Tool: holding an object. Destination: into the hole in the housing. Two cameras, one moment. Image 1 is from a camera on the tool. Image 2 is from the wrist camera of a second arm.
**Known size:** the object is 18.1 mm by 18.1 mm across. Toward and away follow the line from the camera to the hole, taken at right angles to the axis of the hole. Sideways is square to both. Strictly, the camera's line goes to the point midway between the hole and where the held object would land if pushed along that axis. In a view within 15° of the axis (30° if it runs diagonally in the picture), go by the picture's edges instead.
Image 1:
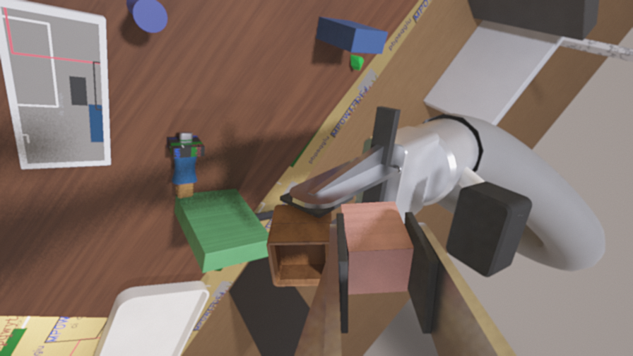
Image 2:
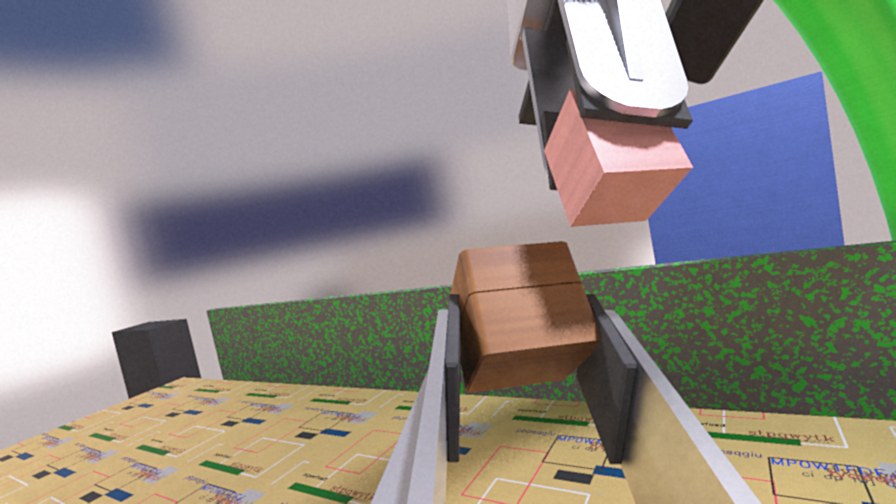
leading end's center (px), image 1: [366, 223]
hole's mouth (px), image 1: [301, 265]
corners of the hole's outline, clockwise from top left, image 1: [273, 247], [325, 246], [326, 281], [279, 282]
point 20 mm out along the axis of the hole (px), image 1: [297, 310]
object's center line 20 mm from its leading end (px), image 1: [378, 267]
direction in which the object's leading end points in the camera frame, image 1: [-0.03, -0.53, 0.85]
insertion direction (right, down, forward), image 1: [0.02, -0.53, 0.85]
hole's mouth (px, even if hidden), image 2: [503, 272]
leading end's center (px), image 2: [627, 199]
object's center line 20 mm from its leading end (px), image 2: [596, 127]
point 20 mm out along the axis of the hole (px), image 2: [486, 207]
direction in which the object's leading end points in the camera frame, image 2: [0.16, 0.86, -0.48]
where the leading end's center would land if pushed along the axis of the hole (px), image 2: [628, 201]
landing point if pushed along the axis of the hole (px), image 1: [366, 222]
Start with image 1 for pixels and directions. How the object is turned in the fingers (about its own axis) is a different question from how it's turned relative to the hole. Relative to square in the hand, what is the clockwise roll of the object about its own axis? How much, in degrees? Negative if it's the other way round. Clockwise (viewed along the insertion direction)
0
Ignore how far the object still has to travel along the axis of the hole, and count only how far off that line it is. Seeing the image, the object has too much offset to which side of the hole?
The right
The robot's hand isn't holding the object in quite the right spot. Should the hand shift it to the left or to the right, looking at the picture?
It should shift it to the left.
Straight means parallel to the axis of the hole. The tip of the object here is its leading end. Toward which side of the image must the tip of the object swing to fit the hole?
Right
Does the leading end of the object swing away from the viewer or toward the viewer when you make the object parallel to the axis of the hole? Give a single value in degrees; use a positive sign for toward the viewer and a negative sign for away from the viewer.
0
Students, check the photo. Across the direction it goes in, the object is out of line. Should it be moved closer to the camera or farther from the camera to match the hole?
Farther
